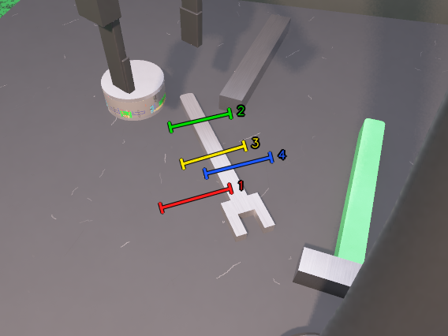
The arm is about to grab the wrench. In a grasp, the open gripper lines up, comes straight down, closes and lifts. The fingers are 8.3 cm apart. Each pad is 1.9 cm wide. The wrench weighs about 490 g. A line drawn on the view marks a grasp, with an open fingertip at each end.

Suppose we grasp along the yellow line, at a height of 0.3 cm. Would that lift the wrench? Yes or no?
Yes
